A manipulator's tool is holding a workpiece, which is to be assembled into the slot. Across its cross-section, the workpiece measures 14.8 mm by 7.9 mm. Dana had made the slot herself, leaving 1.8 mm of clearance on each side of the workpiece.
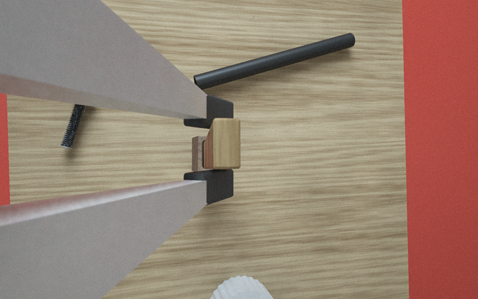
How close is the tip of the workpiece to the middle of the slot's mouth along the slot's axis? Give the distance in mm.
Can't tell exactly when looking along the axis: about 15 to 36 mm. A look from the side would settle it.
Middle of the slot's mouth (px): (211, 155)
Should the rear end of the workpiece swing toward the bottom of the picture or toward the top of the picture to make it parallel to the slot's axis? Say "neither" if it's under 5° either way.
neither
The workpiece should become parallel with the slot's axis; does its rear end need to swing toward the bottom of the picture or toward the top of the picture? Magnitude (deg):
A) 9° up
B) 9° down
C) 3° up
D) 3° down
D
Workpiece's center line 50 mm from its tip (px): (217, 150)
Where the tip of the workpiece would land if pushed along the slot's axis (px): (205, 155)
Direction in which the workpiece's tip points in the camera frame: [-0.14, 0.06, 0.99]
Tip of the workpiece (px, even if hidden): (210, 155)
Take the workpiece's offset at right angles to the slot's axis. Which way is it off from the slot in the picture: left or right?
Left
